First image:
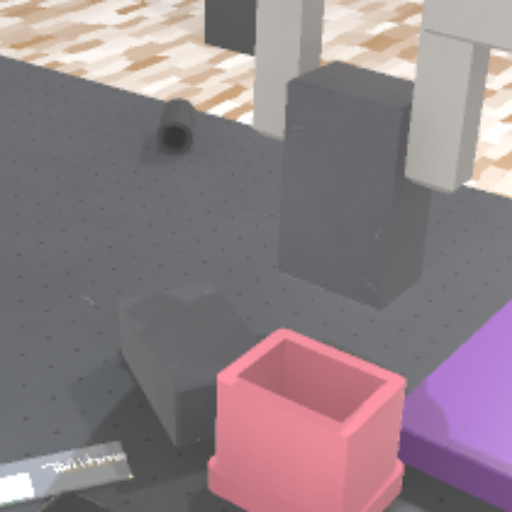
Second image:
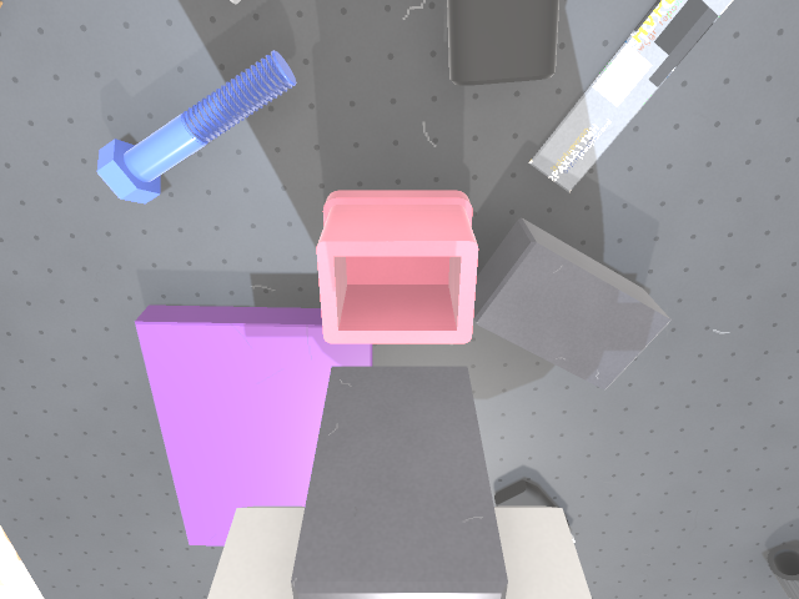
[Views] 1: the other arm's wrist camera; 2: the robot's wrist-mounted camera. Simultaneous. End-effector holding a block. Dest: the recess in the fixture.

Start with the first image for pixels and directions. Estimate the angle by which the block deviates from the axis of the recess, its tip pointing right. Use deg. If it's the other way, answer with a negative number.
-1

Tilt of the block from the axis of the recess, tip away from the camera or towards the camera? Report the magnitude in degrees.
1° towards

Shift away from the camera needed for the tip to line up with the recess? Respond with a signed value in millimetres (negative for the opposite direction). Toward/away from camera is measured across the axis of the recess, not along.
-14

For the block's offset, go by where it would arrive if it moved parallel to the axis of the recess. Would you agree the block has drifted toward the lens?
No

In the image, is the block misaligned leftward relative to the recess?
No

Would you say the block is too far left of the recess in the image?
No

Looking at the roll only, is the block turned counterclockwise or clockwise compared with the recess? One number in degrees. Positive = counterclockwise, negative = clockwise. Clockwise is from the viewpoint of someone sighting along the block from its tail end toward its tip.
0
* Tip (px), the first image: (349, 278)
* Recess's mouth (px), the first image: (311, 378)
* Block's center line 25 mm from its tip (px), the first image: (357, 187)
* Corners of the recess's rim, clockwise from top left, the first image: (236, 375), (285, 338), (387, 381), (341, 423)
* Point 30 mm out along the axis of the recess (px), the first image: (318, 275)
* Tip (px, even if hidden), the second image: (399, 398)
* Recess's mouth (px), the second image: (397, 295)
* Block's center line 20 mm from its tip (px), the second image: (399, 465)
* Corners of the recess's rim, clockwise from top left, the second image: (333, 256), (461, 256), (457, 330), (338, 330)
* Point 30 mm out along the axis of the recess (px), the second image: (397, 363)
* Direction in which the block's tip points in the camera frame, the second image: [0.00, -0.47, 0.88]
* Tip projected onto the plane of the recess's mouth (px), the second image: (399, 346)
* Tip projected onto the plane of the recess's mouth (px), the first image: (343, 349)

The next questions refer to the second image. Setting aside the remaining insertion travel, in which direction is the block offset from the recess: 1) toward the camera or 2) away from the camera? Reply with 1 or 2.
2

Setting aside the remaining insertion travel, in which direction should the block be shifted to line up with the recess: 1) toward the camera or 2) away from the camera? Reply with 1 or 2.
1
